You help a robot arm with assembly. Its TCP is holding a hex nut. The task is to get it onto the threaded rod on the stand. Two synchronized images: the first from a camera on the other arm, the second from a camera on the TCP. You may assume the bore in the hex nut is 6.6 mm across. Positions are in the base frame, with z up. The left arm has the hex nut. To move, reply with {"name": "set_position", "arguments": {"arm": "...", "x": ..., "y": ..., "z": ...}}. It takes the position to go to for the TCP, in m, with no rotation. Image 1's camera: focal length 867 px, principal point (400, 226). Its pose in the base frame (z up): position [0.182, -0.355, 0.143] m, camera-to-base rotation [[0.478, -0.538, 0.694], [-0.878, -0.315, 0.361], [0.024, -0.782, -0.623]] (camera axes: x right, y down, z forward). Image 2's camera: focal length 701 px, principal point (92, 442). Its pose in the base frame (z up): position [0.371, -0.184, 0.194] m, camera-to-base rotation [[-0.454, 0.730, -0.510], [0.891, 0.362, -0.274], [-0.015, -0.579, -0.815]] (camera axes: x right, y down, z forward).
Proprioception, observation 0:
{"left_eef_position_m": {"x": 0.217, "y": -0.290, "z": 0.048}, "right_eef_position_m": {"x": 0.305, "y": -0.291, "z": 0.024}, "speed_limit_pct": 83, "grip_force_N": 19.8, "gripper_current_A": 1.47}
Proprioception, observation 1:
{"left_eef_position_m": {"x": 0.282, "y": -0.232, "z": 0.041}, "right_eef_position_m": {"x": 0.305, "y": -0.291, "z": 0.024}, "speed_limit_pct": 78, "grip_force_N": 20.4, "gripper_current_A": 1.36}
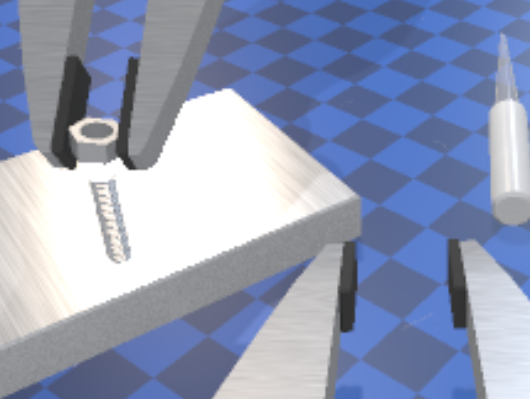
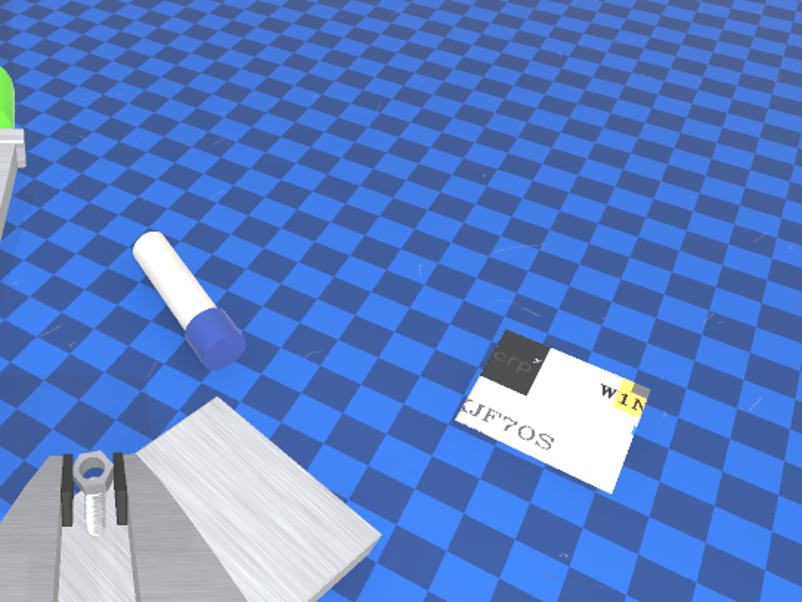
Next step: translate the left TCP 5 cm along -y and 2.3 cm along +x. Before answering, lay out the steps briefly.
Now at {"x": 0.282, "y": -0.232, "z": 0.041}
Move by {"x": 0.023, "y": -0.050, "z": 0.000}
x: 0.282 + 0.023 = 0.305
y: -0.232 - 0.050 = -0.282
z: 0.041 + 0.000 = 0.041
Answer: {"name": "set_position", "arguments": {"arm": "left", "x": 0.305, "y": -0.282, "z": 0.041}}

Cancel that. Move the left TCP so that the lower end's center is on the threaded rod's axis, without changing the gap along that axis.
{"name": "set_position", "arguments": {"arm": "left", "x": 0.281, "y": -0.233, "z": 0.041}}

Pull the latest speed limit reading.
78%
